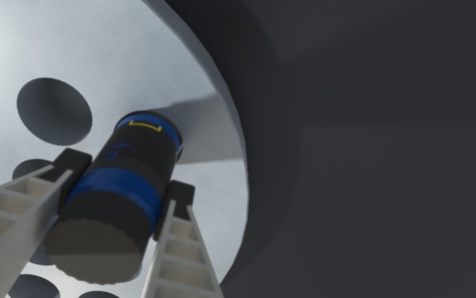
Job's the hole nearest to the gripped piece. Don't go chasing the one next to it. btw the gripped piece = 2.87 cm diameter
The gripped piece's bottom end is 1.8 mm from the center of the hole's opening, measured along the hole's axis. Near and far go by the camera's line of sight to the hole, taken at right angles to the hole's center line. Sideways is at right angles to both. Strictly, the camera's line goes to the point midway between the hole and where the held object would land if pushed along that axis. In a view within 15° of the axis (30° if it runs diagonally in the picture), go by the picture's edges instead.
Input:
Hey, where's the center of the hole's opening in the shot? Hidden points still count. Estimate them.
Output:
(147, 143)

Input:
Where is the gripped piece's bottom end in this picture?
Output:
(148, 141)

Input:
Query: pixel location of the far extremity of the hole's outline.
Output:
(135, 168)

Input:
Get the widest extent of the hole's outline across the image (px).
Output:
72

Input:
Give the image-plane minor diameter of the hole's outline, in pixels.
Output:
60

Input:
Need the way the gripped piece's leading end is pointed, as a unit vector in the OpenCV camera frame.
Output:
[0.02, -0.52, 0.85]

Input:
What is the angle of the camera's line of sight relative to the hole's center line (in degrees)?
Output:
31

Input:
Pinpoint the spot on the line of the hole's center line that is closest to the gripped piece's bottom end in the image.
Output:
(147, 144)

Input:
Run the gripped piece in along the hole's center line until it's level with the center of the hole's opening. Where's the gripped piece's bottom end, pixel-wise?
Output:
(149, 139)

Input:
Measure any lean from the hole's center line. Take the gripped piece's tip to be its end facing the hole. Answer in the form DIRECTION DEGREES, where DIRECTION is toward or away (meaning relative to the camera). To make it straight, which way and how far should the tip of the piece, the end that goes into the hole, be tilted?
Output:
away 3

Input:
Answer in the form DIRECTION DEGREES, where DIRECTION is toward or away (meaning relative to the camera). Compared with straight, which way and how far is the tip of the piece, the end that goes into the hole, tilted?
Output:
toward 3

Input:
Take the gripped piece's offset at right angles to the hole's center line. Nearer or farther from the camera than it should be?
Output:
nearer

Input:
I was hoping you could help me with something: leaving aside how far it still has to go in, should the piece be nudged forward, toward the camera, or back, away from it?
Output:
back
